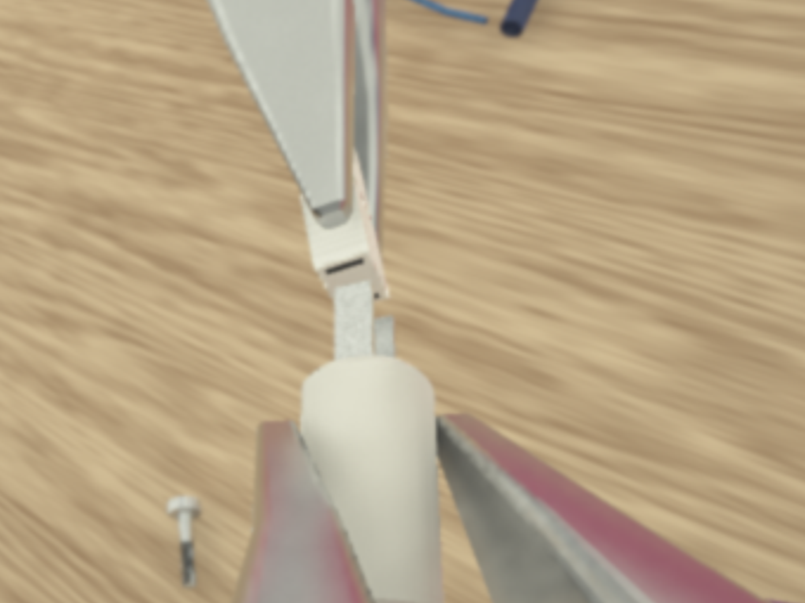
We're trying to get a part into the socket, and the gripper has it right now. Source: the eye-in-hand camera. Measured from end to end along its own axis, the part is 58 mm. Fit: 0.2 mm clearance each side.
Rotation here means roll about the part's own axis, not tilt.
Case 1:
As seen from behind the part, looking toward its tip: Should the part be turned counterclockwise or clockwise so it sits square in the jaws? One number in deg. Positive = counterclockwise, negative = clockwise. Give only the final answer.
-29.0

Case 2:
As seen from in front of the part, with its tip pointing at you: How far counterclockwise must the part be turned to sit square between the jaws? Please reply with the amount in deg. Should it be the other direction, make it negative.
29.0
